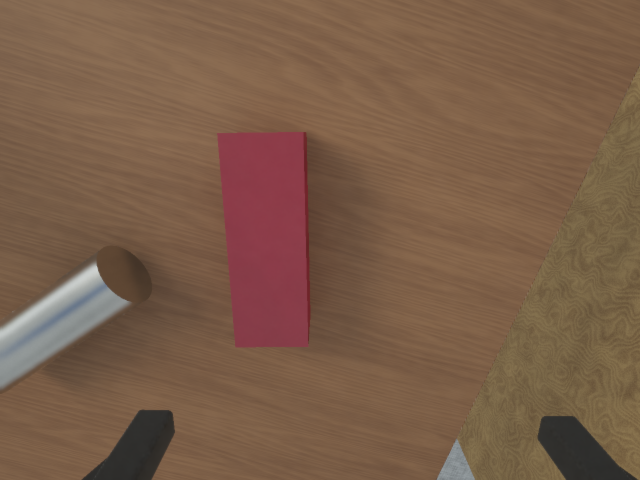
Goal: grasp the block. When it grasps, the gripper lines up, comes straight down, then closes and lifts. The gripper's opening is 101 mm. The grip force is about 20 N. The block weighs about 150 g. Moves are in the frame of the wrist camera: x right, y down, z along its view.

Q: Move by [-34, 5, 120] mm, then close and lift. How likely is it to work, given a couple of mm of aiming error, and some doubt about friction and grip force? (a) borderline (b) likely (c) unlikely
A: a

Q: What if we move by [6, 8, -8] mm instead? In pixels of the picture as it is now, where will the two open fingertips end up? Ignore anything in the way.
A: [187, 467] and [582, 474]

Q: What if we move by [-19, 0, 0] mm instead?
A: [105, 421] and [468, 427]

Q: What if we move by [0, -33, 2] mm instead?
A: [177, 303] and [533, 307]

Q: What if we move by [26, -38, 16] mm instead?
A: [273, 278] and [587, 282]

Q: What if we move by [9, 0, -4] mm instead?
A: [200, 431] and [580, 437]
